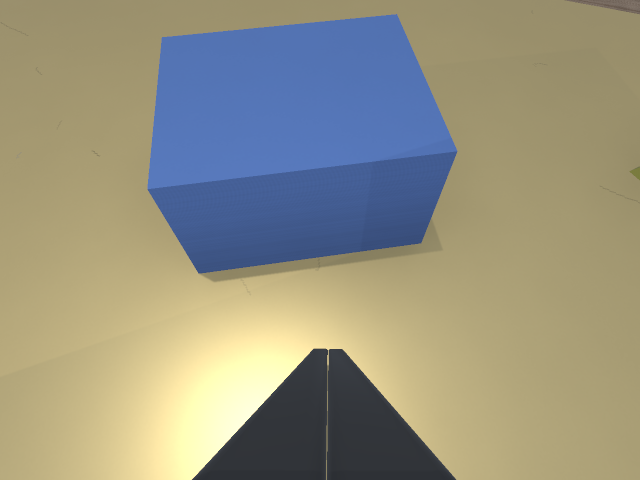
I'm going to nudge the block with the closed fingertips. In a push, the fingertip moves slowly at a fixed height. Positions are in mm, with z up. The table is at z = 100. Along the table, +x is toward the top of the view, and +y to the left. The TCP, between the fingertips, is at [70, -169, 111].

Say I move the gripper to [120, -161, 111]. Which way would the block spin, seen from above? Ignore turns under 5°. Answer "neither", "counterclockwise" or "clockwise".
neither

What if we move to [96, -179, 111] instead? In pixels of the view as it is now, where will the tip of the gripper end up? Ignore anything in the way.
[360, 276]

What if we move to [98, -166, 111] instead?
[317, 271]

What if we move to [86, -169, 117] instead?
[327, 297]

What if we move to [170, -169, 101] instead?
[325, 130]
